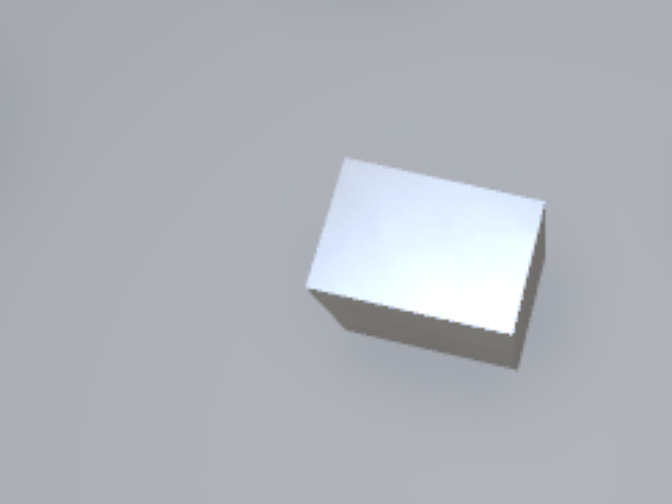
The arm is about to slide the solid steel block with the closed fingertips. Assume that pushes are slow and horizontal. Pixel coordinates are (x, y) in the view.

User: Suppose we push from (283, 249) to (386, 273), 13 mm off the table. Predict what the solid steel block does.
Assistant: It slides along with almost no turn.
